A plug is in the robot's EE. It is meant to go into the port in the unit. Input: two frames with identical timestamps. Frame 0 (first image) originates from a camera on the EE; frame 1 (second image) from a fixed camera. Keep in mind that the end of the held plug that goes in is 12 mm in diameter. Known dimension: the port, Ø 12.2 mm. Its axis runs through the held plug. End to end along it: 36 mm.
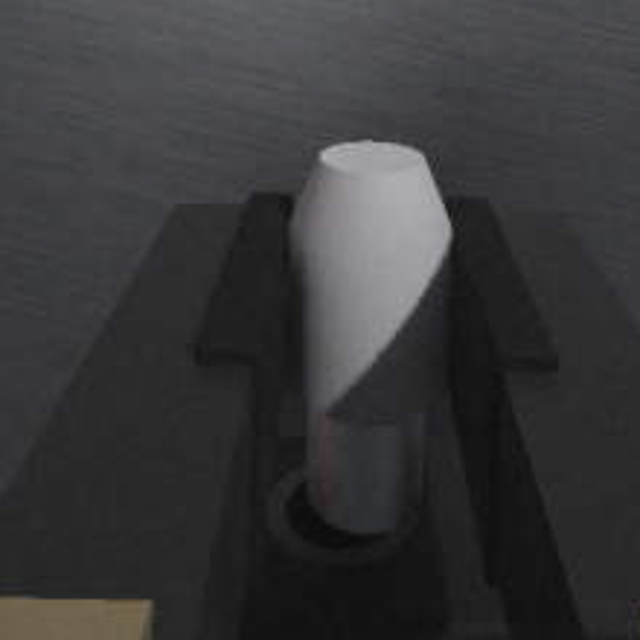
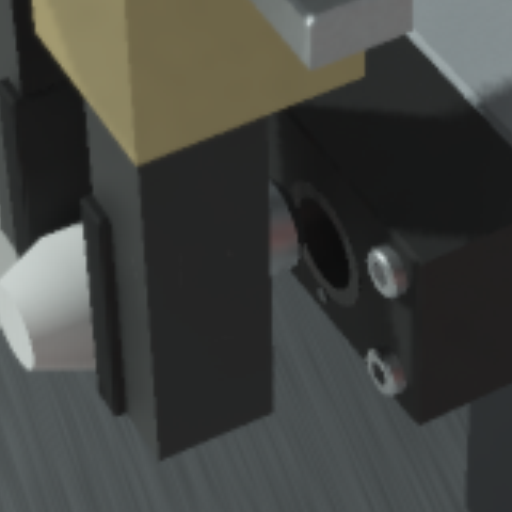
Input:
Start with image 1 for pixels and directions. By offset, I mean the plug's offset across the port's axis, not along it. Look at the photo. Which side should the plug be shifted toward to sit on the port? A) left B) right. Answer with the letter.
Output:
A
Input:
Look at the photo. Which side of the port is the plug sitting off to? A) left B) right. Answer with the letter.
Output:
B
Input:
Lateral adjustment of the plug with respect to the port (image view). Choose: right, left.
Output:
Left
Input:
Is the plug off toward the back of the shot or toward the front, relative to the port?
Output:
Toward the front
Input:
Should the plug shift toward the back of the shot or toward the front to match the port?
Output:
Toward the back
